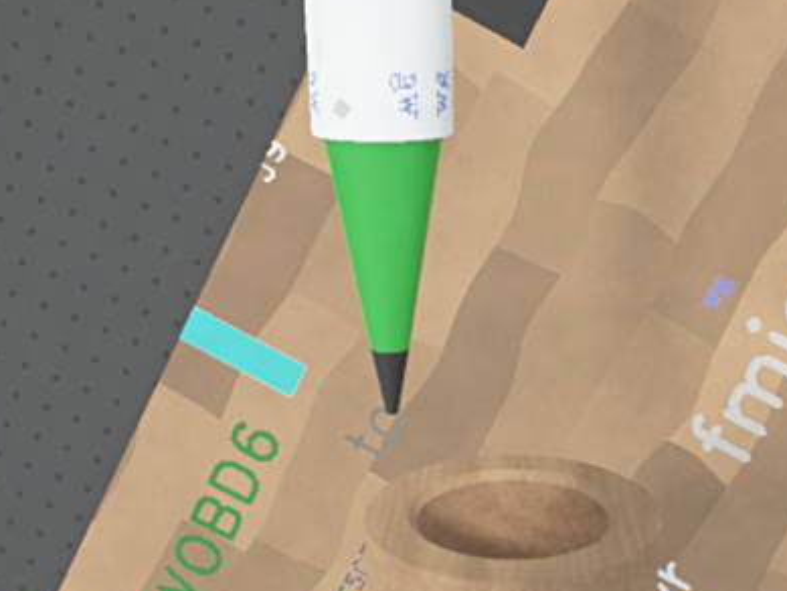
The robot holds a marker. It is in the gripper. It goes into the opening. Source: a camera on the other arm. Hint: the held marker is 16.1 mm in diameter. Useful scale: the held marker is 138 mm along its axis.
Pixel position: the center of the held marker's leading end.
(392, 412)
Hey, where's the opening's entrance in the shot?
(513, 510)
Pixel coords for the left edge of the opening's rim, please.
(416, 512)
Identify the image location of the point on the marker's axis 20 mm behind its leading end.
(387, 255)
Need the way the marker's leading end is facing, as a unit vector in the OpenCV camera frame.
[-0.01, 0.95, 0.32]
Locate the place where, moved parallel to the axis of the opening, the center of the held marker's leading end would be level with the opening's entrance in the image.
(394, 483)
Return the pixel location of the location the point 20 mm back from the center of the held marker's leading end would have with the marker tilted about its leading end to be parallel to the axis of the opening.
(387, 255)
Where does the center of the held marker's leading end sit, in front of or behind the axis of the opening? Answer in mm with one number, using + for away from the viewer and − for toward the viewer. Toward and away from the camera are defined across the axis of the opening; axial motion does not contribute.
8.7
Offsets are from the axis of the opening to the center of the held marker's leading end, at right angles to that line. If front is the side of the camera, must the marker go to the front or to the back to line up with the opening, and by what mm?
To the front, 8.7 mm.
